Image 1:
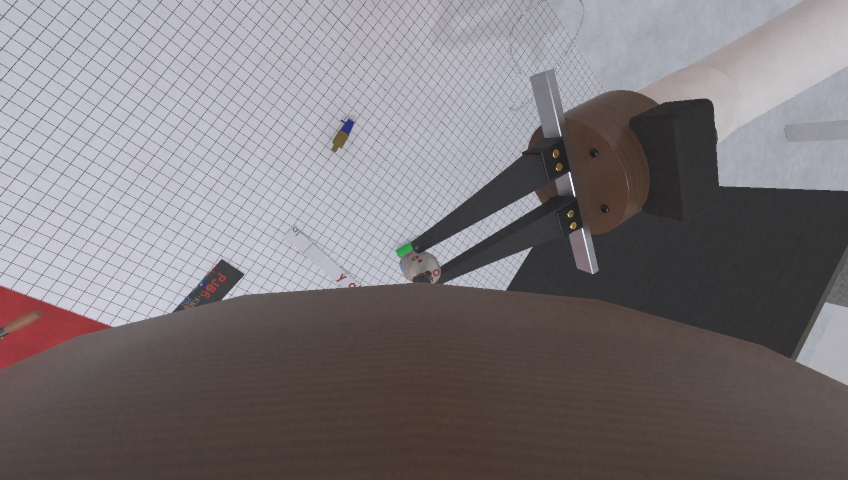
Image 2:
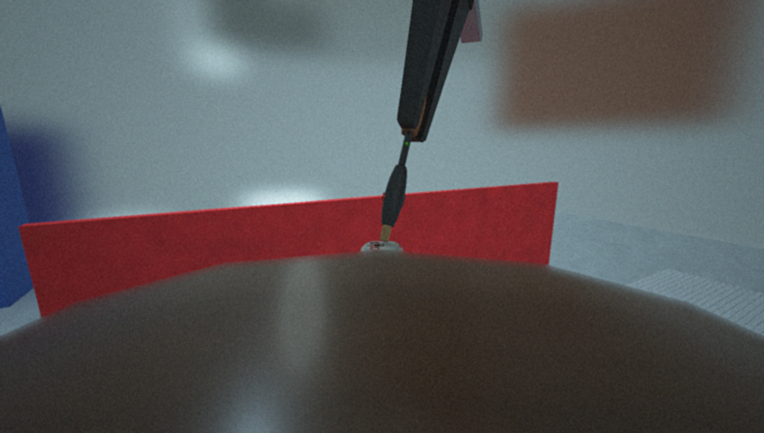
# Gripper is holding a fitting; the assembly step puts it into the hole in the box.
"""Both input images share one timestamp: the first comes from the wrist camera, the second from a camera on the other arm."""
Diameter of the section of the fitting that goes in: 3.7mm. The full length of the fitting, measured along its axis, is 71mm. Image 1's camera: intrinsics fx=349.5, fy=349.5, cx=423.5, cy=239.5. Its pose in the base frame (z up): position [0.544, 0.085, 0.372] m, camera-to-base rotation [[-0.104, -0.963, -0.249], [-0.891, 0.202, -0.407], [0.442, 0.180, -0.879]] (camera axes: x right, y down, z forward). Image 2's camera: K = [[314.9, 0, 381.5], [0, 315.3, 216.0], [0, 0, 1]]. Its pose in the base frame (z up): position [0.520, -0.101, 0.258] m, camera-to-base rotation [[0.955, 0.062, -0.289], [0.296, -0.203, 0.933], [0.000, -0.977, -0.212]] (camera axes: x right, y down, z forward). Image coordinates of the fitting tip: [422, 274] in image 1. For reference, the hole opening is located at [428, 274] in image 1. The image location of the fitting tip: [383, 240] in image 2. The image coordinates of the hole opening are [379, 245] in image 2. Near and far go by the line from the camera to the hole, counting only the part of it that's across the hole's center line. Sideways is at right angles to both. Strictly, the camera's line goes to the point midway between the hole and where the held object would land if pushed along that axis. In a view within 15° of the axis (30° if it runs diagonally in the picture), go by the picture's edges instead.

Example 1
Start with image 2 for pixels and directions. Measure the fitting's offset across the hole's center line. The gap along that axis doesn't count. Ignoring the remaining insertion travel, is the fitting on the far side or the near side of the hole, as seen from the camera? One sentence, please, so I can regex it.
It is on the far side.
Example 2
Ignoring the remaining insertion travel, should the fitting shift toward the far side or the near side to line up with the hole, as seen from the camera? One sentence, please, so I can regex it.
It should shift toward the near side.
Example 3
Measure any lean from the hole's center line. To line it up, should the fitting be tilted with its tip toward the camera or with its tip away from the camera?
Tilt it 23° with its tip away from the camera.
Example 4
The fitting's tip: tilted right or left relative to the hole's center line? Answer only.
left
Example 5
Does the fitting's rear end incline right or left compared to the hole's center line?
right
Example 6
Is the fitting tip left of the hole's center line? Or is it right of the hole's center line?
right
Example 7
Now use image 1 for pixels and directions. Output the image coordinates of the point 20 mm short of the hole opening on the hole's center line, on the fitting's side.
[447, 286]
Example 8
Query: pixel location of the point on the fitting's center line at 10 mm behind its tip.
[422, 280]
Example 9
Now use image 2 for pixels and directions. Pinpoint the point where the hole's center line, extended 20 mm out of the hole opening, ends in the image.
[378, 195]
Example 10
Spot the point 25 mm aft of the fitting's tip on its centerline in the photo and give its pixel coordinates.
[397, 183]
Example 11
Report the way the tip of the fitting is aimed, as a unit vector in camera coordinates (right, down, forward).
[-0.23, 0.96, -0.18]
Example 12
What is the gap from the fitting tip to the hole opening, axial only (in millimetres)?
0.9
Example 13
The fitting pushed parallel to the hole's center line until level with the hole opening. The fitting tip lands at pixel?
[383, 242]
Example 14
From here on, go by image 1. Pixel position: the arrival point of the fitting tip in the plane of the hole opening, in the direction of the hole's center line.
[421, 274]
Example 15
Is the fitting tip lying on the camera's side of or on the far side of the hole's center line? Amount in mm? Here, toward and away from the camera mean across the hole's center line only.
3.4 mm to the camera's side
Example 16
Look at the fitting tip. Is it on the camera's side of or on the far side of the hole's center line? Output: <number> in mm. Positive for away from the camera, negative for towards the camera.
-3.4
